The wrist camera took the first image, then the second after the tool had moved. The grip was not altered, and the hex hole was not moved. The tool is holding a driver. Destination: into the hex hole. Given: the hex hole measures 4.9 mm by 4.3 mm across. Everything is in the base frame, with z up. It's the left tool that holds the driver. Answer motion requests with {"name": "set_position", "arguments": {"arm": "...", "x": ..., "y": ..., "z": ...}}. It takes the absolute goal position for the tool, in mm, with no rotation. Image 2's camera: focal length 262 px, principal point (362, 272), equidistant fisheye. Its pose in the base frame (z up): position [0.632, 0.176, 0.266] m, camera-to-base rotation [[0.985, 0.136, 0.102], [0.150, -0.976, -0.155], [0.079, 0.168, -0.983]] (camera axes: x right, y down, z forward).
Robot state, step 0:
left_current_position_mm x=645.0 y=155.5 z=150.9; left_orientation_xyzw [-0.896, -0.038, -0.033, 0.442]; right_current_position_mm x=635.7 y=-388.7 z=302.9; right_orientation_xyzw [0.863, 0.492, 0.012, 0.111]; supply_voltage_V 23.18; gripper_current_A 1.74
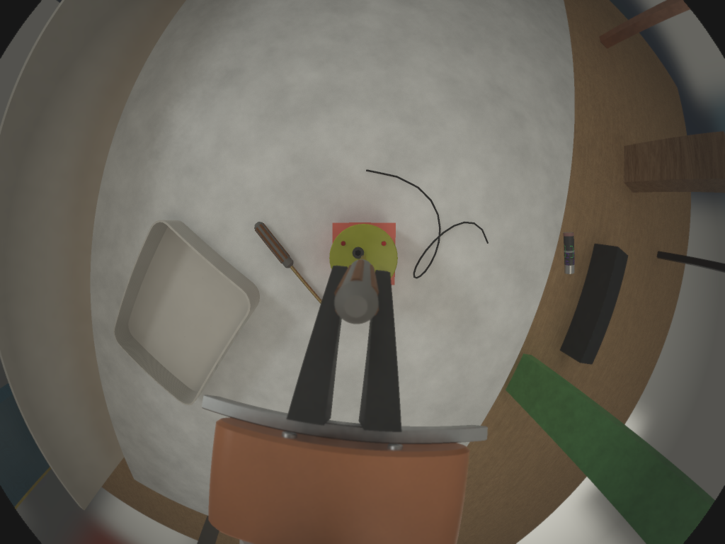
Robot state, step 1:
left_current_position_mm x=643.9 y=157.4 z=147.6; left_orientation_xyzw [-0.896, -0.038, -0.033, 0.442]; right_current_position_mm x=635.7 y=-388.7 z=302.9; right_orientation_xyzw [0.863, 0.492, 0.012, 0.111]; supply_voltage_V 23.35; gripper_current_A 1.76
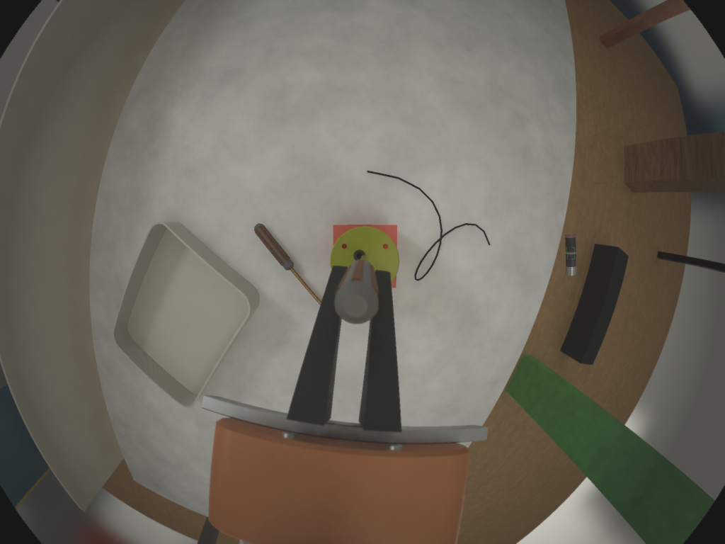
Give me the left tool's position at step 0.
x=645.0 y=155.5 z=150.9
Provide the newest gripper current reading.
1.76 A
